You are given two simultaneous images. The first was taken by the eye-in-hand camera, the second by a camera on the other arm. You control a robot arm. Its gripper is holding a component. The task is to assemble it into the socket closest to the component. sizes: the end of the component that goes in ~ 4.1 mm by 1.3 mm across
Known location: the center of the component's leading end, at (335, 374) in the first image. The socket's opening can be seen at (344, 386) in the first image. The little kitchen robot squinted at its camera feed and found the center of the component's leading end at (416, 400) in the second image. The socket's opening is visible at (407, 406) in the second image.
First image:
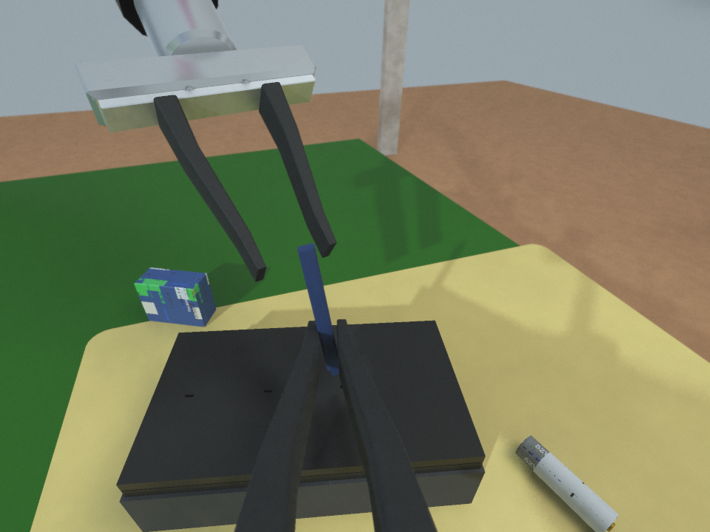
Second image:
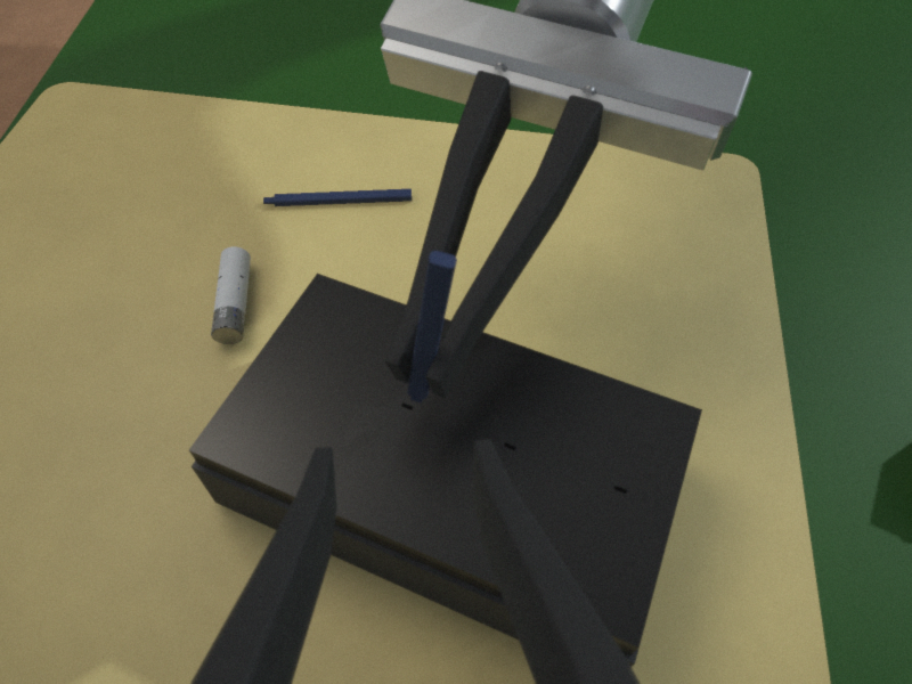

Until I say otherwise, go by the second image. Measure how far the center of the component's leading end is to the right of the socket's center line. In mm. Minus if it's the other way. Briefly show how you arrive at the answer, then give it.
Tip at (416, 400), socket at (407, 406)
Gap along the axis ≈ 9.5 mm
Pushed straight in, it lands at (417, 413)
Its miss has a component of 9.5 px right
Scale that way ≈ 2.7 px/mm
Offset = 9.5 / 2.7 = 3.5 mm
=> 3.5
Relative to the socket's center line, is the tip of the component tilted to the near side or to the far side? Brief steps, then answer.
If it were straight, the component would be seen about 31° from end-on
It's seen about 28° from end-on
Its tail end leans 31 - 28 = 3° to the near side, so its tip points to the far side
=> far side
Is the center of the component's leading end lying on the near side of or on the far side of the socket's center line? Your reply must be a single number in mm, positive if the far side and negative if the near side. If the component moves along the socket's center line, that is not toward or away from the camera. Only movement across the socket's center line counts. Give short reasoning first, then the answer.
The second image: tip at (416, 400), socket at (407, 406)
The first image: tip at (335, 374), socket at (344, 386)
Let g be the gap along the axis, d the offset away from the second image's camera, and s the offset to the right in the second image
s ≈ 3.5 mm
In the second image it looks 2.0 mm out along the axis: 0.5 g + 0.86 d - 0.01 s = 2.0
In the first image it looks 6.3 mm out along the axis: 0.6 g - 0.67 d - 0.44 s = 6.3
Solving: g = 9.5 mm, d = -3.2 mm
=> -3.2
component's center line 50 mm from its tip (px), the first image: (319, 304)
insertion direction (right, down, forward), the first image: [-0.02, 0.81, 0.58]
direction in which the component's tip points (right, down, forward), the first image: [0.12, 0.81, 0.58]
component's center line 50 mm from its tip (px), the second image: (430, 323)
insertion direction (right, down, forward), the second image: [-0.01, 0.58, 0.82]
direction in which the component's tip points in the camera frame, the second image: [-0.13, 0.53, 0.84]
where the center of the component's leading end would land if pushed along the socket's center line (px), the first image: (335, 385)
